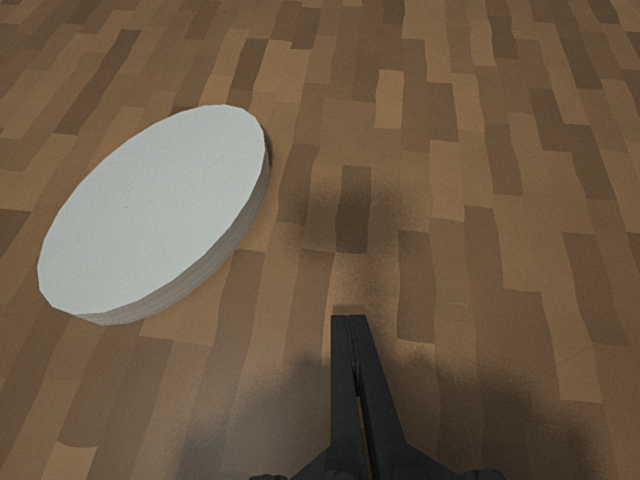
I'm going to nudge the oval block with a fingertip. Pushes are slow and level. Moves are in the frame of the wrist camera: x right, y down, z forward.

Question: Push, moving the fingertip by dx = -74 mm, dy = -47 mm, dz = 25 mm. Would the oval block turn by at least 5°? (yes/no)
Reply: no
